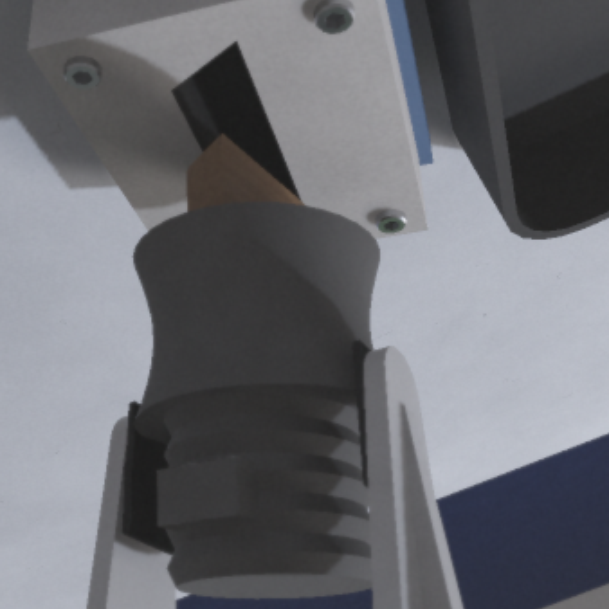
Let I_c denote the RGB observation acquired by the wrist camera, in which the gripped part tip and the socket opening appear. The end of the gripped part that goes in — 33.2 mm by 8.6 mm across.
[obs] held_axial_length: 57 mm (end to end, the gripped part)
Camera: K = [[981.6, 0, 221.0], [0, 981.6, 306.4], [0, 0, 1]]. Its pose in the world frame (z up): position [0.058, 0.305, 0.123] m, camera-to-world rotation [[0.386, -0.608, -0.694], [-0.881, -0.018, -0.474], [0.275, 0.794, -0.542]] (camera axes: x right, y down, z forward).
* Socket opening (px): [235, 137]
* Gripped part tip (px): [253, 188]
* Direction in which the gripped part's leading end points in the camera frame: [-0.04, -0.93, 0.37]
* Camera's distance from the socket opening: 14.7 cm
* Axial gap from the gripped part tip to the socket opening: 0.63 cm
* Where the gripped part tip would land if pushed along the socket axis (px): [252, 154]
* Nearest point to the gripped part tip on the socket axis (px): [236, 172]

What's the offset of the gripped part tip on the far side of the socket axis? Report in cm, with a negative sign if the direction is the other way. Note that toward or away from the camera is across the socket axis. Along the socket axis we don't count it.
0.41

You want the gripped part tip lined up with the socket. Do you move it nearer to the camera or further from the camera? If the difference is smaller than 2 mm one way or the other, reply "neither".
Nearer

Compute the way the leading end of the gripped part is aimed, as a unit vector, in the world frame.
[0.29, -0.12, -0.95]

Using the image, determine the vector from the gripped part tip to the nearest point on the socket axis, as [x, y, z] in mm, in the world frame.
[2.6, 4.0, -0.4]

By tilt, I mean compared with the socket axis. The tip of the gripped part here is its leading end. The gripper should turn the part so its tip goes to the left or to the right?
So the tip goes to the right.

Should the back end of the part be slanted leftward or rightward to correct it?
It should be slanted leftward.

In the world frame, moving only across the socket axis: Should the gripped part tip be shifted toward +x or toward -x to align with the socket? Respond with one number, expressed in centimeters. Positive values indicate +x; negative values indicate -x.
0.26

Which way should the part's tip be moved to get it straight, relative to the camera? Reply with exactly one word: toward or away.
away

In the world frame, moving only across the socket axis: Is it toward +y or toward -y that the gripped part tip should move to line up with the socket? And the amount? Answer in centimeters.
0.40 cm +y

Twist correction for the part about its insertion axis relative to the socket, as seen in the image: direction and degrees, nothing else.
clockwise 14°
